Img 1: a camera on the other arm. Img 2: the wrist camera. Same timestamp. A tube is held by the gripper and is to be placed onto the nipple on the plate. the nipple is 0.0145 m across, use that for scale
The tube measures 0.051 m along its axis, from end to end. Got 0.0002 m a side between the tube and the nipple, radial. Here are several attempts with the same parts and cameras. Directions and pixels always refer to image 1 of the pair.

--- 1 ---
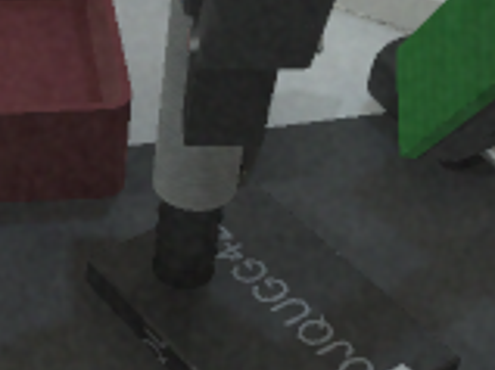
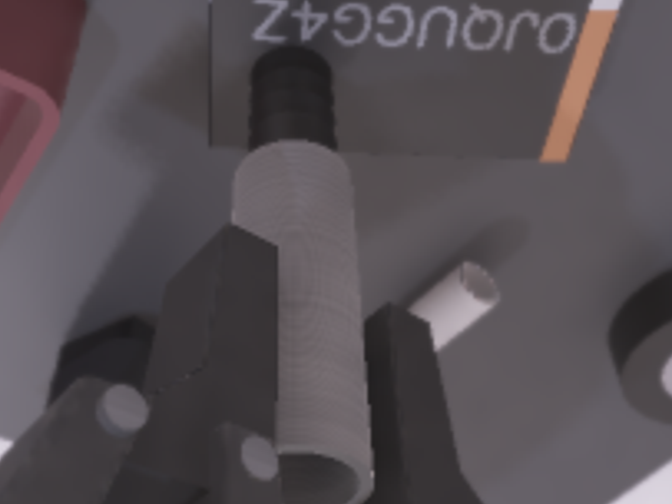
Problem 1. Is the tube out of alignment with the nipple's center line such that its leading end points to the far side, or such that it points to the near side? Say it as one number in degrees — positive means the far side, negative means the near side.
0.0

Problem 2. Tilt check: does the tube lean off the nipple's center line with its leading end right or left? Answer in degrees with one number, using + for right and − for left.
0.0
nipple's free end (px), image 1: [192, 193]
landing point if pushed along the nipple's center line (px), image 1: [192, 193]

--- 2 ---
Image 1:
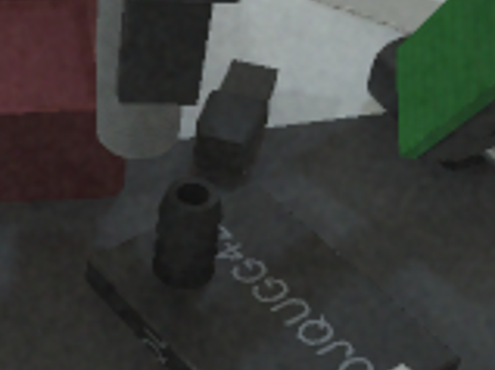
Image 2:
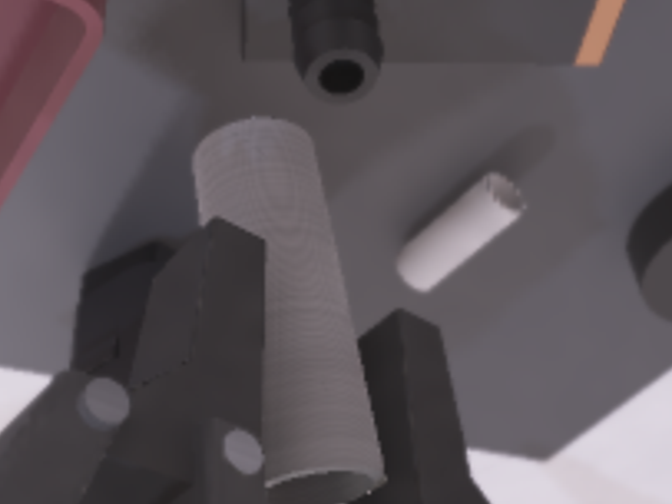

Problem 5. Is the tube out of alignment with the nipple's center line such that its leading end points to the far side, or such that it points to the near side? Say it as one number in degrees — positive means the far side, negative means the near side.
9.1

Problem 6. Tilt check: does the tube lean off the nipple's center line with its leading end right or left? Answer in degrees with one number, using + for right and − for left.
1.0
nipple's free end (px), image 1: [192, 193]
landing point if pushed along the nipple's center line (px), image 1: [134, 167]
